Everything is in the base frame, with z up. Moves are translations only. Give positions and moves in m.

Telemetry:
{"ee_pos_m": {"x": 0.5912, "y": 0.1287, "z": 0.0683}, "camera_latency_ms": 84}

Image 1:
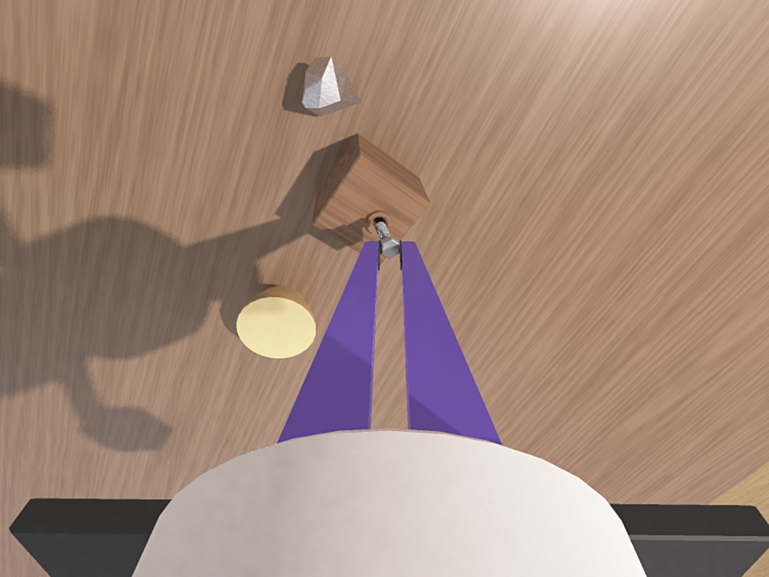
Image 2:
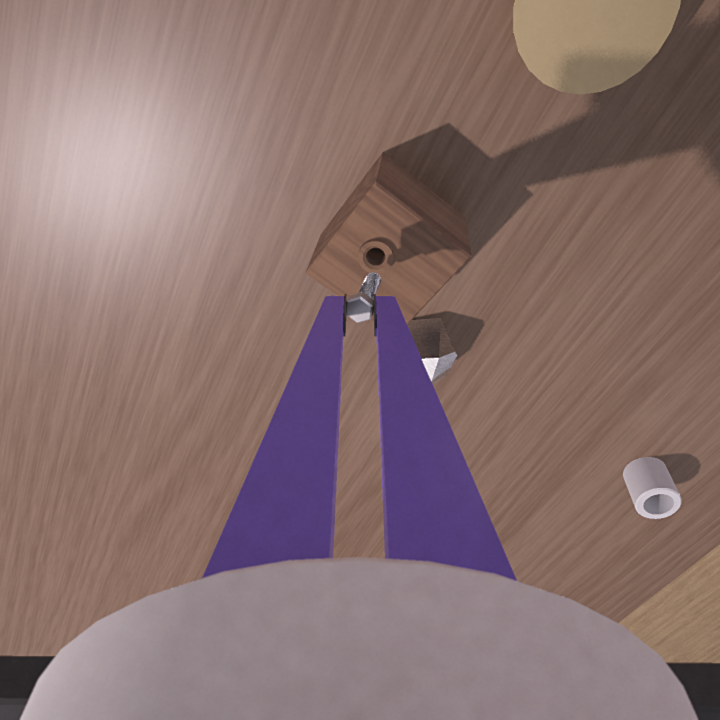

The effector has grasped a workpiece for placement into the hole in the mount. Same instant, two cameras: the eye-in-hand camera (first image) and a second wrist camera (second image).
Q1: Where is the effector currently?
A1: {"x": 0.5912, "y": 0.1287, "z": 0.0683}
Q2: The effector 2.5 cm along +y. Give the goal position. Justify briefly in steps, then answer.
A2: Now at {"x": 0.5912, "y": 0.1287, "z": 0.0683}
Move by {"x": 0.0000, "y": 0.0250, "z": 0.0000}
x: 0.5912 + 0.0000 = 0.5912
y: 0.1287 + 0.0250 = 0.1537
z: 0.0683 + 0.0000 = 0.0683
=> {"x": 0.5912, "y": 0.1537, "z": 0.0683}
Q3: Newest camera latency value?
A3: 84 ms
